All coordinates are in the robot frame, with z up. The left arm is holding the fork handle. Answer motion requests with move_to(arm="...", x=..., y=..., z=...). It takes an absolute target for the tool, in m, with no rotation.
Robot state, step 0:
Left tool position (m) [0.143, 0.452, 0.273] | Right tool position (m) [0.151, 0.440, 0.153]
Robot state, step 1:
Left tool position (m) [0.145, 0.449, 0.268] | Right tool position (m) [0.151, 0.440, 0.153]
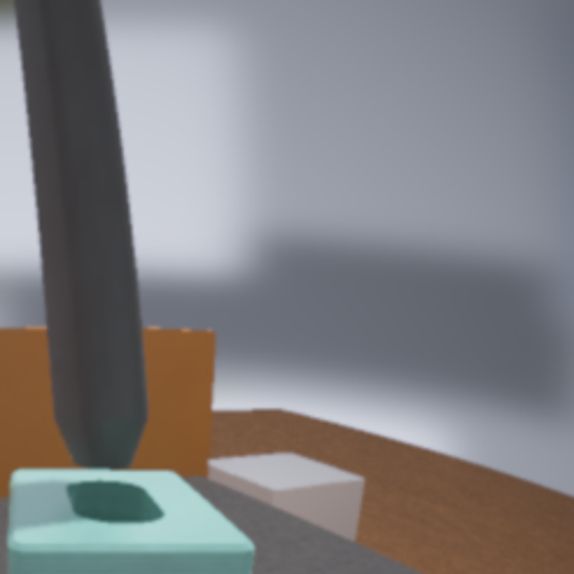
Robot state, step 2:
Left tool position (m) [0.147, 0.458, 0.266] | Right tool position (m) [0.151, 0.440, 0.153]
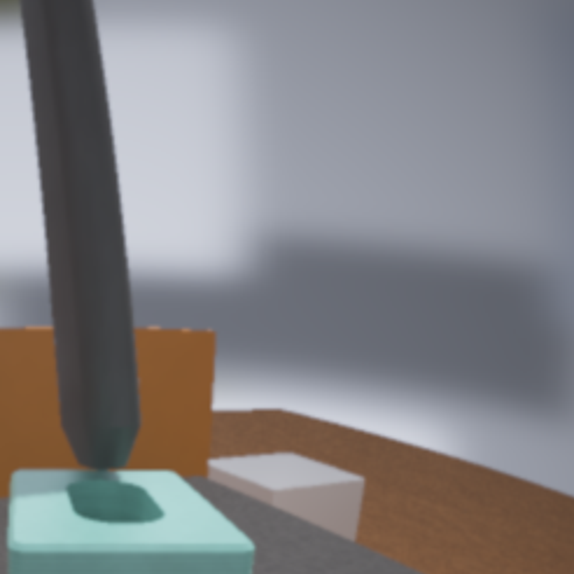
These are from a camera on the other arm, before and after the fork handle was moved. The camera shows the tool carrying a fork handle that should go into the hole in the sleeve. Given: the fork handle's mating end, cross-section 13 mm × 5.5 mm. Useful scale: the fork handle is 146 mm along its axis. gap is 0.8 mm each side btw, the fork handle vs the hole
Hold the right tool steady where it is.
move_to(arm="right", x=0.151, y=0.440, z=0.153)
